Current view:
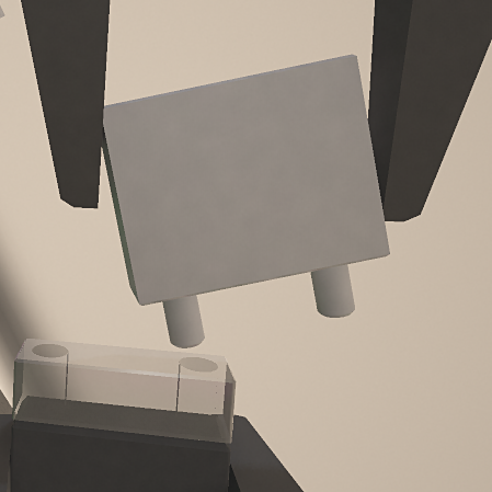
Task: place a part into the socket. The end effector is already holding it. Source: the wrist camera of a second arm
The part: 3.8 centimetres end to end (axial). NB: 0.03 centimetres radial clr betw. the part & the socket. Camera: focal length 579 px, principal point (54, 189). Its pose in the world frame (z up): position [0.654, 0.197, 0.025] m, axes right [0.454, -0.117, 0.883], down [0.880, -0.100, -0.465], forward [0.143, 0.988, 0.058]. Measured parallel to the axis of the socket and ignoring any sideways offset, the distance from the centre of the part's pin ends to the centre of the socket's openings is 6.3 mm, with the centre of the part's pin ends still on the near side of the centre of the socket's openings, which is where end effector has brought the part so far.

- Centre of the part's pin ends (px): (262, 328)
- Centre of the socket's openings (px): (123, 357)
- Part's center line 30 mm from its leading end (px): (227, 138)
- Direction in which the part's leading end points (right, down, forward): [0.20, 0.98, 0.07]
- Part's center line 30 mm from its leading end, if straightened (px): (277, 134)
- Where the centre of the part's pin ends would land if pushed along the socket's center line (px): (259, 367)
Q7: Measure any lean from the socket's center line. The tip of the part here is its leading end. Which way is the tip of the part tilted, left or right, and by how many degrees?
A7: Right, 14 degrees
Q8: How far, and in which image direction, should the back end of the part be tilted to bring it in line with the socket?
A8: 14° to the right
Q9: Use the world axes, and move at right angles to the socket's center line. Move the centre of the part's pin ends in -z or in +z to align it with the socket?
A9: -z
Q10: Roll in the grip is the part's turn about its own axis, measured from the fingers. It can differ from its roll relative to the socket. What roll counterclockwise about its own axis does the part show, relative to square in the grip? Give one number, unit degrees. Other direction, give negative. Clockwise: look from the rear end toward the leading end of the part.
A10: 0
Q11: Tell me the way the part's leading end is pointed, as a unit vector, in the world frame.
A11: [0.96, -0.05, -0.27]
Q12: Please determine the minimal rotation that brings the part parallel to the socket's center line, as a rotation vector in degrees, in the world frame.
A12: [2, 14, 3]
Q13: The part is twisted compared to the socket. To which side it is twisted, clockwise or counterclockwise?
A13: Counterclockwise
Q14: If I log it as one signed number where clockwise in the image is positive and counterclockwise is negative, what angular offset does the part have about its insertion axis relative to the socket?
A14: -8°
